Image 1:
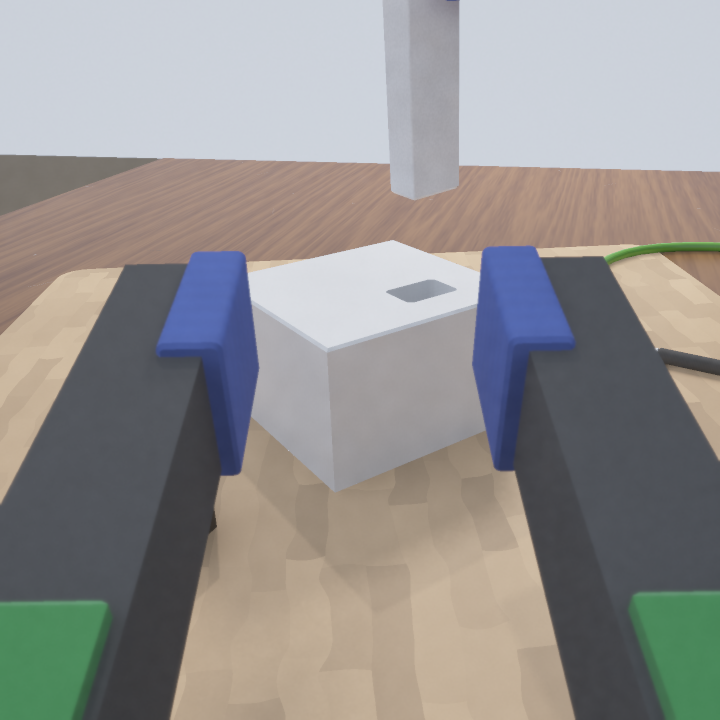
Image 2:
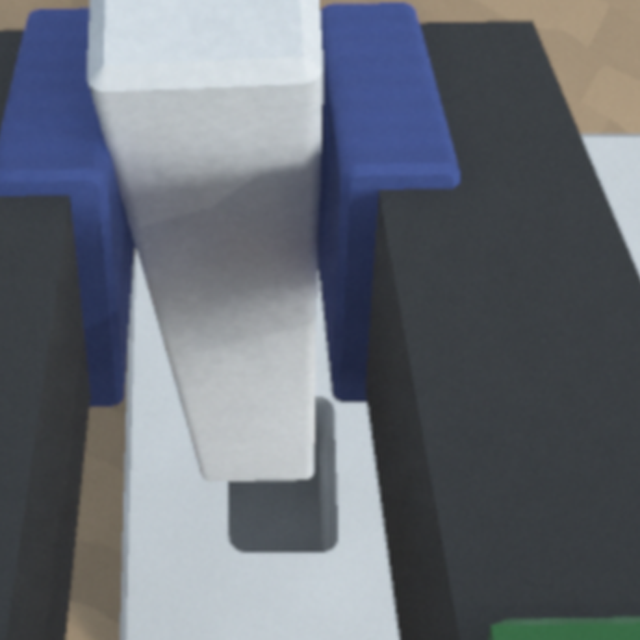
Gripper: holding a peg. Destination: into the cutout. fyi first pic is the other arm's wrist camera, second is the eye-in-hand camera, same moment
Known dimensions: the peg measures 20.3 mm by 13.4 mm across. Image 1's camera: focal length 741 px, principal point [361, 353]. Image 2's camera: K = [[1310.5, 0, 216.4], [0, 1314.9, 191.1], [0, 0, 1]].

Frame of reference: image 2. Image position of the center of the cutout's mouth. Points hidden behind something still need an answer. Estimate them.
[282, 472]
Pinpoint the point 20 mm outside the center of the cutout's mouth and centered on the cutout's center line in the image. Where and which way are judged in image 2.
[287, 446]
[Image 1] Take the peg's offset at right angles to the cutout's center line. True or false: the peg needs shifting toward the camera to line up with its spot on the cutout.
False
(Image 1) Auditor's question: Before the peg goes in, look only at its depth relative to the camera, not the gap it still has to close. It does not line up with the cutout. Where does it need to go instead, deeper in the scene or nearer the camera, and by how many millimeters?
Deeper in the scene, 5.0 mm
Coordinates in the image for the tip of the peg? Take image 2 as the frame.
[255, 400]
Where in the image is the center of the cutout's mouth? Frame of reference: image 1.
[421, 290]
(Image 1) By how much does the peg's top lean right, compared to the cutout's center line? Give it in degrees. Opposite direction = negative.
-1
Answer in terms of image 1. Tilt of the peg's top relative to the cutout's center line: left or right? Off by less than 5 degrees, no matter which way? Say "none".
none
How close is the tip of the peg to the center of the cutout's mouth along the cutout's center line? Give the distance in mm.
38.3 mm
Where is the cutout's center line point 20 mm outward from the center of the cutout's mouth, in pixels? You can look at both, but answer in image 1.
[421, 238]
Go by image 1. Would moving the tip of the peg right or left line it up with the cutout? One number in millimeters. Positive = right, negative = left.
-1.2
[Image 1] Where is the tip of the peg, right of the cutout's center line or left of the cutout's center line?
Right
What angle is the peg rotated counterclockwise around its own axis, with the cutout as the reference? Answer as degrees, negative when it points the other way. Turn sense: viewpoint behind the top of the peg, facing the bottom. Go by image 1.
1
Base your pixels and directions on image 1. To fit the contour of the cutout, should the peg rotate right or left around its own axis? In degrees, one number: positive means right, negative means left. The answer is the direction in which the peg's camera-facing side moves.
-1
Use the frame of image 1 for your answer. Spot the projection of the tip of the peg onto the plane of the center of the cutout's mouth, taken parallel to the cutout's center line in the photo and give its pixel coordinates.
[424, 295]
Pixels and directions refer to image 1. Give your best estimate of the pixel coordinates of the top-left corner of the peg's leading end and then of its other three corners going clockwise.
[394, 193], [435, 181], [456, 188], [414, 200]
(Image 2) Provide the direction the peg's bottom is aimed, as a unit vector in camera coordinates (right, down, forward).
[0.06, 0.44, 0.90]
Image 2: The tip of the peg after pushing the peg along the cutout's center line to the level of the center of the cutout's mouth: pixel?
[251, 458]
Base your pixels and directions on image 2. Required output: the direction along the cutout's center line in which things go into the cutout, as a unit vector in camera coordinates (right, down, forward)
[0.01, 0.37, 0.93]
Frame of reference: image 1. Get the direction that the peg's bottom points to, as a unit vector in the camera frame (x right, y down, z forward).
[0.06, 0.87, 0.50]
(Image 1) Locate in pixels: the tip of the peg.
[425, 190]
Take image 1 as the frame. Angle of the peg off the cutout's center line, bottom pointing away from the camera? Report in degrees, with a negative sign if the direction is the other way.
5
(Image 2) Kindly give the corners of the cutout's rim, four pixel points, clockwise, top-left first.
[227, 395], [334, 395], [339, 552], [228, 552]
